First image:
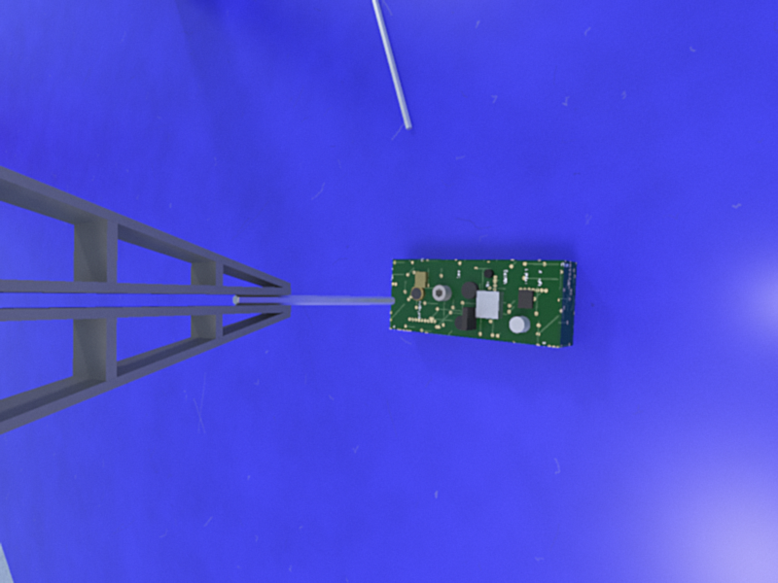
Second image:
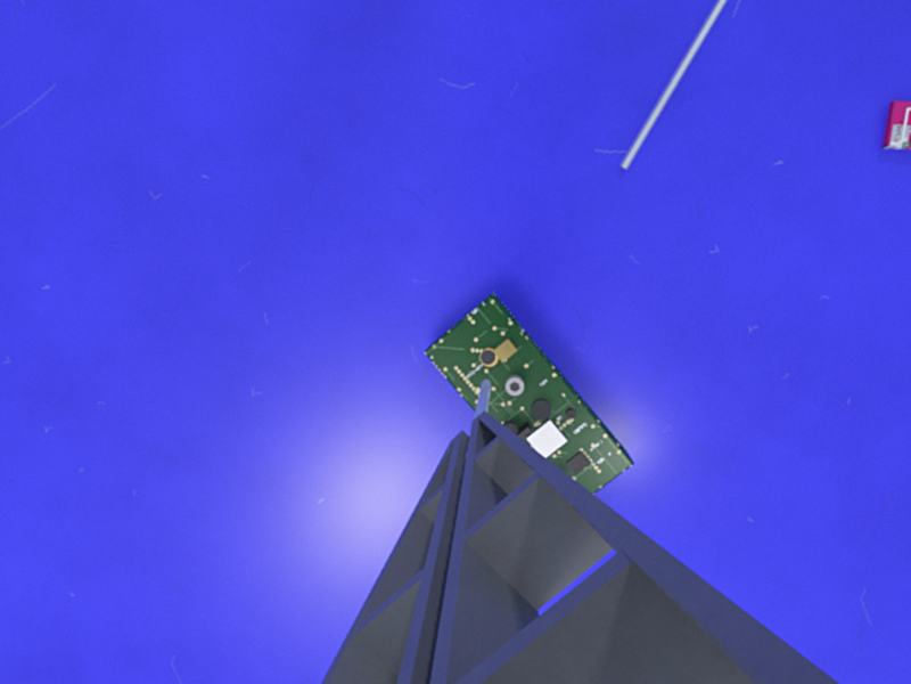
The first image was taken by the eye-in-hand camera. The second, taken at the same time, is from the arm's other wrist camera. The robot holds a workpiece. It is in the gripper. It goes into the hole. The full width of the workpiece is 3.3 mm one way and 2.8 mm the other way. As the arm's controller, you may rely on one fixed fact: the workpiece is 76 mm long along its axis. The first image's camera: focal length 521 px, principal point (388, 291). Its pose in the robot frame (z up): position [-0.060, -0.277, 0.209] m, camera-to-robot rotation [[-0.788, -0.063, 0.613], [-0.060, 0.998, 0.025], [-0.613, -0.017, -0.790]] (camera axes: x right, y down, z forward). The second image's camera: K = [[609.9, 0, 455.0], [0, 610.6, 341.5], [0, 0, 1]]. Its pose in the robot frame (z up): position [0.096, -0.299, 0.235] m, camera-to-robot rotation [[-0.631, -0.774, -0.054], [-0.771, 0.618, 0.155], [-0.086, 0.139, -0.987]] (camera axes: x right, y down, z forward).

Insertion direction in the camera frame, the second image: [0.09, -0.14, 0.99]
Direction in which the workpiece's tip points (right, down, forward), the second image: [0.09, -0.14, 0.99]
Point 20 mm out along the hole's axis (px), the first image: (411, 292)
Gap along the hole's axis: 19.4 mm
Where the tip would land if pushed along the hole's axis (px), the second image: (488, 372)
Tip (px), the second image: (486, 383)
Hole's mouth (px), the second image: (514, 386)
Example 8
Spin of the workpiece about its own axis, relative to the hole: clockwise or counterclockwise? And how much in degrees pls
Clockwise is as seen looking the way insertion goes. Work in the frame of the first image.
Can't tell exactly from this view: somewhere between 2 deg clockwise and 28 deg counterclockwise. A closer look or another angle would help.
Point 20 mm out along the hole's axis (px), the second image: (515, 399)
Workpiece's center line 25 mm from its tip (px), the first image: (351, 300)
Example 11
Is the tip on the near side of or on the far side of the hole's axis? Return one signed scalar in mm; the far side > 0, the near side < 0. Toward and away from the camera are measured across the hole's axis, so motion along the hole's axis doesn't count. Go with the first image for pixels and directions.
10.1
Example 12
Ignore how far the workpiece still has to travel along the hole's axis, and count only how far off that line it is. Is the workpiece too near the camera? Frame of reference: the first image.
No
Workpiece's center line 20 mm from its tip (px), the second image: (483, 397)
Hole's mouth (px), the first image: (438, 292)
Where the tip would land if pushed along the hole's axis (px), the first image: (419, 300)
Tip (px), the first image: (392, 300)
